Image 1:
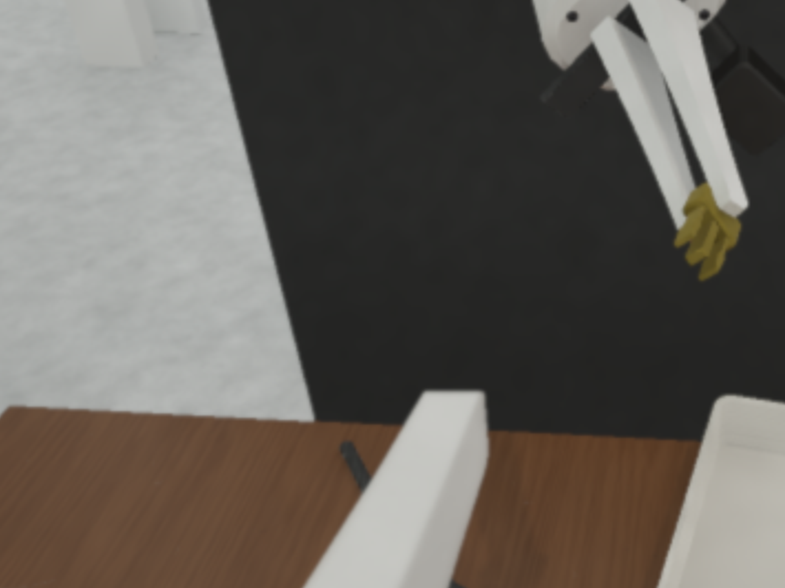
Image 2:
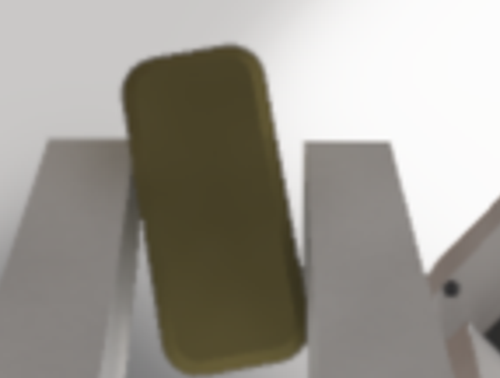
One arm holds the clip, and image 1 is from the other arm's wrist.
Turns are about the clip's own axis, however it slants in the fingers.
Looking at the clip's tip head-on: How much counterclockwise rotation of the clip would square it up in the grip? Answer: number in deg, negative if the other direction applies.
+10
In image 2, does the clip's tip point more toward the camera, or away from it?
Away
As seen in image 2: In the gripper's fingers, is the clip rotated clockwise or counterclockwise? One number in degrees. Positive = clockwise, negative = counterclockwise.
-10
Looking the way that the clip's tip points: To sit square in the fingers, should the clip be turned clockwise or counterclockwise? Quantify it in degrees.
Clockwise, 10 deg
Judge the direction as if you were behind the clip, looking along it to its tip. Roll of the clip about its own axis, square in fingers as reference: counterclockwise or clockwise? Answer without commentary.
Counterclockwise
